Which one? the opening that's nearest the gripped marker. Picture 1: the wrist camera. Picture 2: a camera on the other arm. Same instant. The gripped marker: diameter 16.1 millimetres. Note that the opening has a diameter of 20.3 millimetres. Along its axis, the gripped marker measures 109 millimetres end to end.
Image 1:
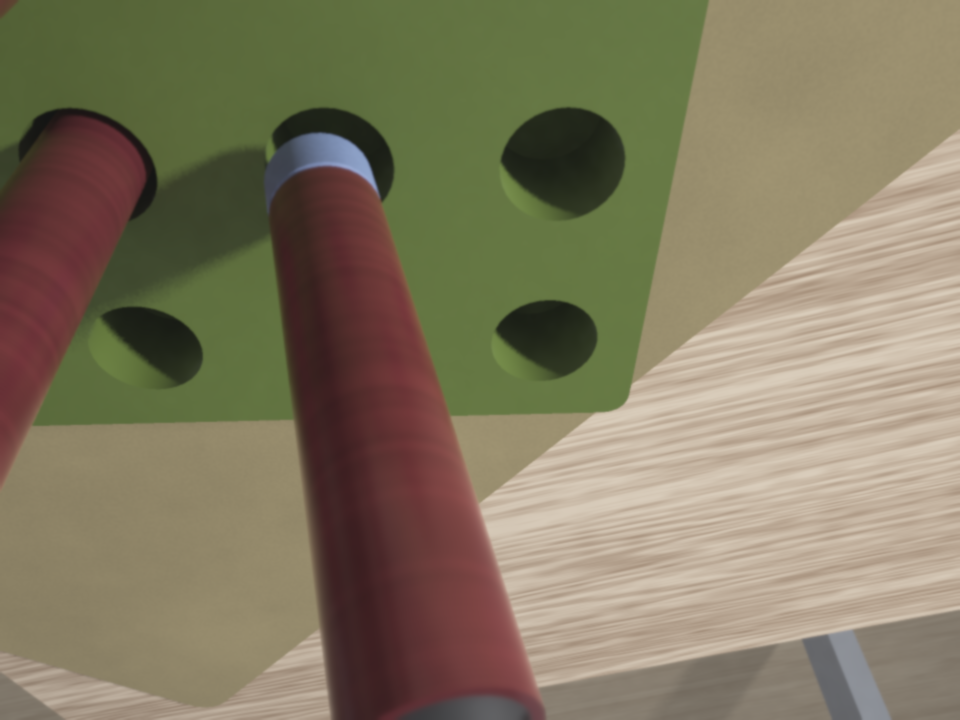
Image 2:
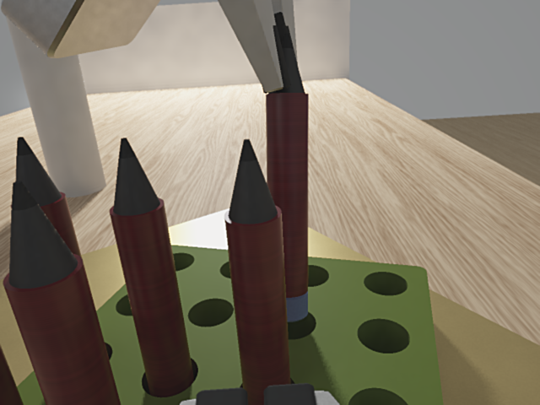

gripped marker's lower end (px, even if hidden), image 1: x=318, y=179
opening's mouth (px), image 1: x=330, y=168
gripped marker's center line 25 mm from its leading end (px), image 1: x=338, y=272
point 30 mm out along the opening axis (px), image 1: x=313, y=281
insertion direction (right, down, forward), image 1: [-0.06, -0.66, 0.74]
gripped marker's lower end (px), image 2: x=288, y=314
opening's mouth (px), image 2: x=292, y=322
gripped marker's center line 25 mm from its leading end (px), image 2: x=288, y=256
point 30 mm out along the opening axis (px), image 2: x=289, y=260
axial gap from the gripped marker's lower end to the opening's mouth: 5.4 mm
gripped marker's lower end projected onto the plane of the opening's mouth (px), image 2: x=289, y=324
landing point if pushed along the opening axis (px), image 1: x=321, y=162

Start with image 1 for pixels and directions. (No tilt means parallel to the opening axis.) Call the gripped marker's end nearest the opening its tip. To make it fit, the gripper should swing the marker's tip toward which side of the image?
Right

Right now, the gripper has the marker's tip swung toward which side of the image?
Left

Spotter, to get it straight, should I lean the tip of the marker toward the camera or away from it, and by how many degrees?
Toward the camera, 3°

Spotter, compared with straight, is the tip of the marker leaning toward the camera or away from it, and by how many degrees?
Away from the camera, 3°

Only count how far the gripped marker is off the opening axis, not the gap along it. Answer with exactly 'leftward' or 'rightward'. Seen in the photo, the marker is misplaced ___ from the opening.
leftward

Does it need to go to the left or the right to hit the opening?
right

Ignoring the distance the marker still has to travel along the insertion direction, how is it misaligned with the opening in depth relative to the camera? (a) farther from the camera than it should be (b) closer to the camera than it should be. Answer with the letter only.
b

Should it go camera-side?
No.

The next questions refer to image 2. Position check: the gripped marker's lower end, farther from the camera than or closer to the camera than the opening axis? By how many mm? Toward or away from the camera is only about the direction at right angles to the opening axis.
1.0 mm closer
